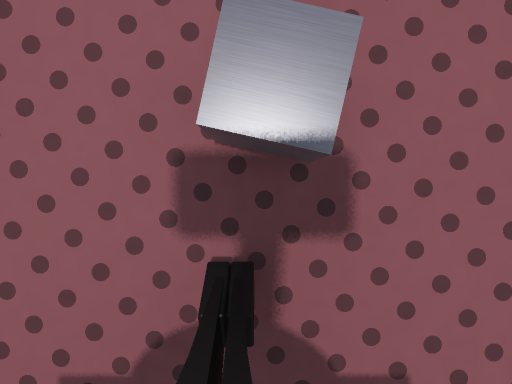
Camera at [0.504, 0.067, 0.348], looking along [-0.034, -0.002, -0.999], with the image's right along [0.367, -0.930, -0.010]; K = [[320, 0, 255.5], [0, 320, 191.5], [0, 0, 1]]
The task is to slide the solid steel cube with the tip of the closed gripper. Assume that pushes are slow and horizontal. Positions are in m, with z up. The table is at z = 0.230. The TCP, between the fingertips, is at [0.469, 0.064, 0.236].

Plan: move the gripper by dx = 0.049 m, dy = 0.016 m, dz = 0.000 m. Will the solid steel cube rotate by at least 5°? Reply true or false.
true

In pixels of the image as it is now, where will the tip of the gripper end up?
[240, 132]

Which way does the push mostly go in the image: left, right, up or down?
up

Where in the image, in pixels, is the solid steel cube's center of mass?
[275, 90]
